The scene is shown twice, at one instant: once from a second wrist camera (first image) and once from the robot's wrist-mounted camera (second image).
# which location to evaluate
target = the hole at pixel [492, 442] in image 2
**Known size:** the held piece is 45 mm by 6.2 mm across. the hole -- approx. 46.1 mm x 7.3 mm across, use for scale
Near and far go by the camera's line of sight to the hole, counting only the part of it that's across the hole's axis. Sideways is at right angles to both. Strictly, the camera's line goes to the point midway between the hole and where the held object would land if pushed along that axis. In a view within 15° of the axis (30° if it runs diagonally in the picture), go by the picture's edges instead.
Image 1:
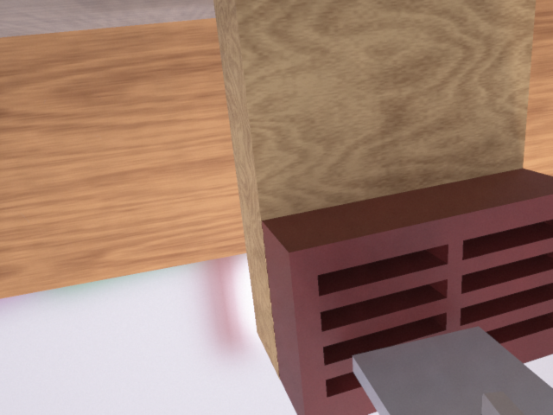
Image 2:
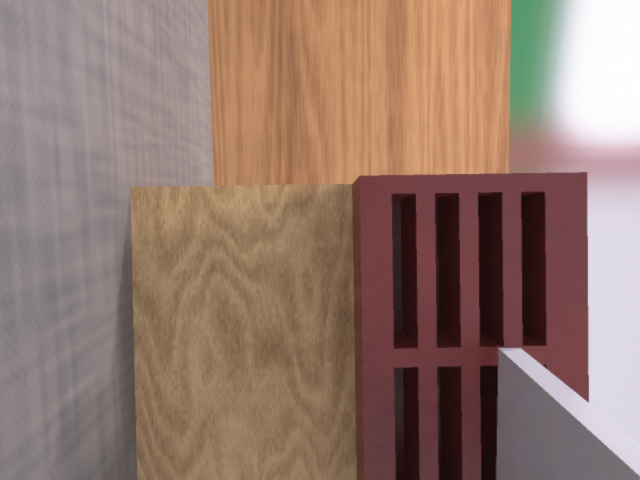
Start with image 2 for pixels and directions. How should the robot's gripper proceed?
Tilt the held piece's rear end 4.5 degrees toward the top of the picture, pivoting on its leading end. Move the held piece 2.4 mm left and 7.6 mm toward the bottom of the picture. Then push it straight in.
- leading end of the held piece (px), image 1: (416, 348)
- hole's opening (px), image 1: (387, 338)
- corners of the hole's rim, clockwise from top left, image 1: (322, 346), (446, 312), (446, 330), (324, 365)
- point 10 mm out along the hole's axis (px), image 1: (403, 355)
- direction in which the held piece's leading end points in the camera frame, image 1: [-0.22, -0.28, 0.93]
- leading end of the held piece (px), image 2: (507, 423)
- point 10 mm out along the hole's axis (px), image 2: (504, 456)
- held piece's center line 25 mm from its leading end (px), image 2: (543, 468)
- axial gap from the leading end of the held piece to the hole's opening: 5.7 mm
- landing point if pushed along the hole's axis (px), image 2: (500, 416)
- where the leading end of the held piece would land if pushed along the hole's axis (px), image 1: (407, 338)
